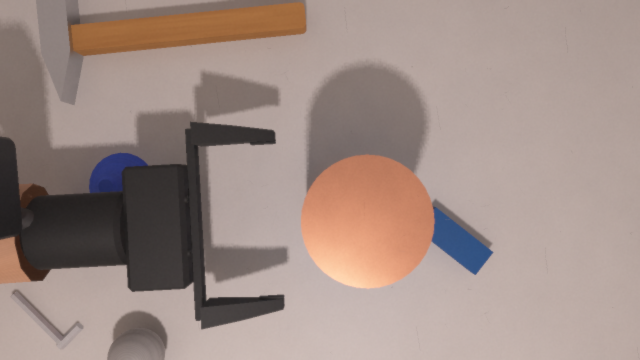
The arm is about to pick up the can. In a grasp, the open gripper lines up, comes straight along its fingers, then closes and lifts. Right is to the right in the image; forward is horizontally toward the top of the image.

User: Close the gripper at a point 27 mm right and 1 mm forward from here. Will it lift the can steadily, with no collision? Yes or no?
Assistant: No
